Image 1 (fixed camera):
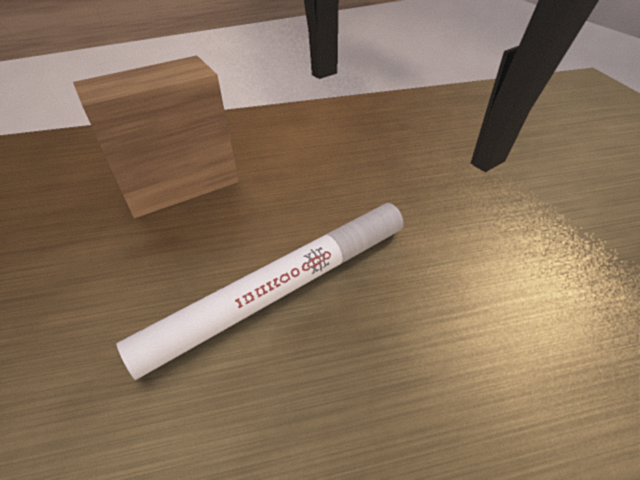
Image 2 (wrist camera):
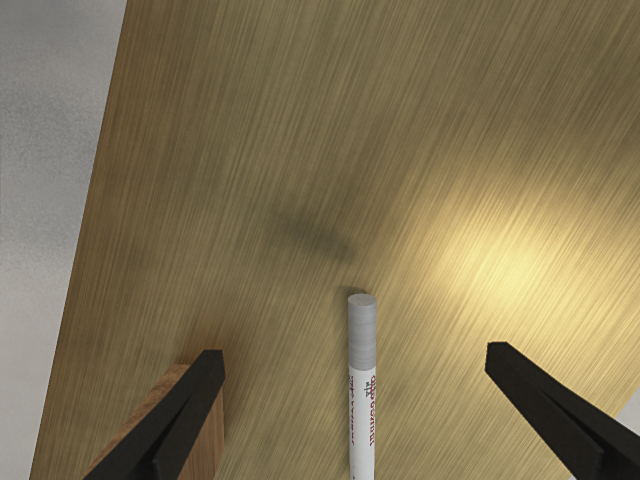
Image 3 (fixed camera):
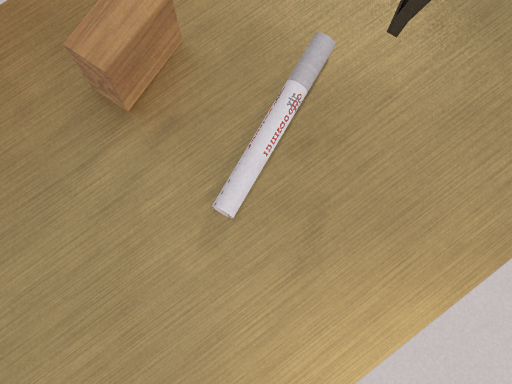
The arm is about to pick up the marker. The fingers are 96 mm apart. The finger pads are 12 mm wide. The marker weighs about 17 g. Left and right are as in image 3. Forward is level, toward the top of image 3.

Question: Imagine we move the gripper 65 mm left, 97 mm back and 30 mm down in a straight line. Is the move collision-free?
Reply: Yes
